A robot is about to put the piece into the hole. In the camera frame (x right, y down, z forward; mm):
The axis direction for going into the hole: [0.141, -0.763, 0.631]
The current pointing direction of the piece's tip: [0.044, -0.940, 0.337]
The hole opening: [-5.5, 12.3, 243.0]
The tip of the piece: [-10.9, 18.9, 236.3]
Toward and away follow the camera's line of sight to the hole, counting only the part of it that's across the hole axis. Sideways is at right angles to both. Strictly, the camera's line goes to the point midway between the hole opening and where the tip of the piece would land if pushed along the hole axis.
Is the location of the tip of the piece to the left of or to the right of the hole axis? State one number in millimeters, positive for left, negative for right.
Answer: 4.1

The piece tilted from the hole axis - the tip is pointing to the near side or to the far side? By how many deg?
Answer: near side, 19°

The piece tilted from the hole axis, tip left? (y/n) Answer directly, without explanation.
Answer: yes
